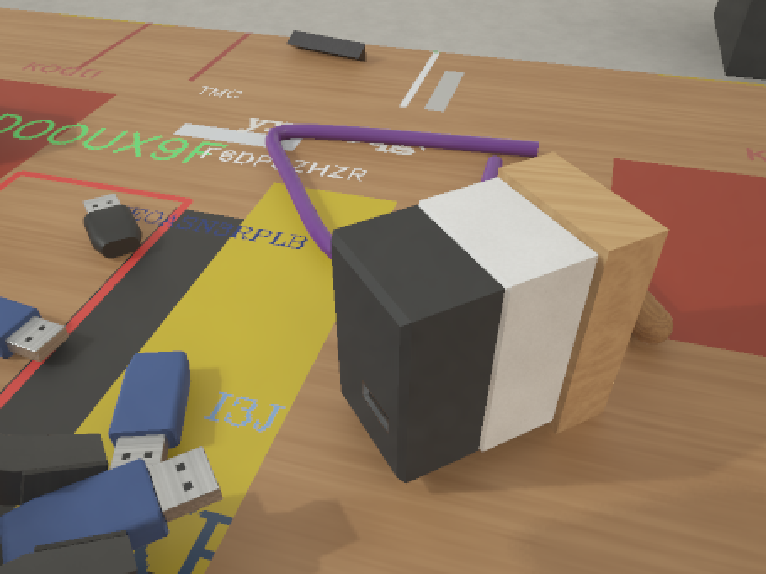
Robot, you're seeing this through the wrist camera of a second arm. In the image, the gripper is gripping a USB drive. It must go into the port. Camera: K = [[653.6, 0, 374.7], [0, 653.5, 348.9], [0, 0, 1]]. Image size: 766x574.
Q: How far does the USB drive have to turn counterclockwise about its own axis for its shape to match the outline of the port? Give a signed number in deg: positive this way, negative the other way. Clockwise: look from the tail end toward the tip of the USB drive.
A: 0
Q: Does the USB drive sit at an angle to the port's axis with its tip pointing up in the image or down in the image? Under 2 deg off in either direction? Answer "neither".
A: neither
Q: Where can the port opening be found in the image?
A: (375, 406)
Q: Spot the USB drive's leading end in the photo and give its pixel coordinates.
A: (212, 472)
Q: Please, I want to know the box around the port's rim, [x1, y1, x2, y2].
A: [362, 381, 388, 432]
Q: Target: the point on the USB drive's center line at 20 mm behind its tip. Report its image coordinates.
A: (116, 510)
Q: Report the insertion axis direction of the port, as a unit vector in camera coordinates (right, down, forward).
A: [0.89, -0.33, 0.32]
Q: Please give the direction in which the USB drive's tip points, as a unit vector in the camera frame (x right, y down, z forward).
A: [0.89, -0.33, 0.32]
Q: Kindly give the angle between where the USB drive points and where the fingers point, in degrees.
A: 23 deg
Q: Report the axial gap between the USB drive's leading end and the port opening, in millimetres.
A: 38.6 mm
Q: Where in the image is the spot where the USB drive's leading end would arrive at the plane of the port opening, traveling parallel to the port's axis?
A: (375, 406)
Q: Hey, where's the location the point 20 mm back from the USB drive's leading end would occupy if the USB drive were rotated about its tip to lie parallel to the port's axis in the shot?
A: (116, 510)
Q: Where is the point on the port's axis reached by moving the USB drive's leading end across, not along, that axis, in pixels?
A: (212, 472)
